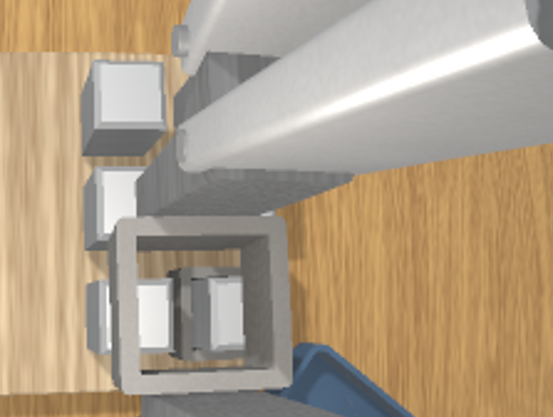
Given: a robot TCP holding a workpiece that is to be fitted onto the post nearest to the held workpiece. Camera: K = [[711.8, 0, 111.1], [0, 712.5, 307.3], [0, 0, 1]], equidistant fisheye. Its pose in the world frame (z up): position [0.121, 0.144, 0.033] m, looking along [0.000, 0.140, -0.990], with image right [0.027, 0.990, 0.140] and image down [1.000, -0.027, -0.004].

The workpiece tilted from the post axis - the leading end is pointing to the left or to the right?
Right

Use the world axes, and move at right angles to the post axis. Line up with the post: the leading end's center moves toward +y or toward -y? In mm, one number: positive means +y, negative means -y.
+2

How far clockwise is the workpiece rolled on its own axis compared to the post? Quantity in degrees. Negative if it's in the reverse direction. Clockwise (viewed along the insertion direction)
0

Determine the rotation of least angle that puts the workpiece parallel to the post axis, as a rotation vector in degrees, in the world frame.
[-4, 3, 0]

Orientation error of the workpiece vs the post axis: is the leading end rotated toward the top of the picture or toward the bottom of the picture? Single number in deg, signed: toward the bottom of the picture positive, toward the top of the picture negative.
+3

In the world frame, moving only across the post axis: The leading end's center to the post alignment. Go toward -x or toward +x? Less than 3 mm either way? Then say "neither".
neither

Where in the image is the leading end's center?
[185, 309]

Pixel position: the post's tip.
[137, 316]

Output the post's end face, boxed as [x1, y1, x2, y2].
[106, 284, 169, 349]

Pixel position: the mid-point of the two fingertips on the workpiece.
[190, 305]

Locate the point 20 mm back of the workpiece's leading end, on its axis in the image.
[205, 303]

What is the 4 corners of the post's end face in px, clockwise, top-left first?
[106, 286], [167, 284], [169, 346], [107, 349]

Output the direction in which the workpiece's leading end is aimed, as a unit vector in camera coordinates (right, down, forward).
[-0.07, 0.05, 1.00]

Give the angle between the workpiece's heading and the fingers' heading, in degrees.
6°

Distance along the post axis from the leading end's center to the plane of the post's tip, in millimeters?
Unclear from nearly end-on: probably 53 to 75 mm. A look from the side would settle it.

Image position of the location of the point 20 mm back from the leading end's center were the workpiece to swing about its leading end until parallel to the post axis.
[212, 309]

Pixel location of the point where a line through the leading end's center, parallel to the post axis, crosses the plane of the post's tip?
[131, 309]

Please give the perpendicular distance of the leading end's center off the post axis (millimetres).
3 mm
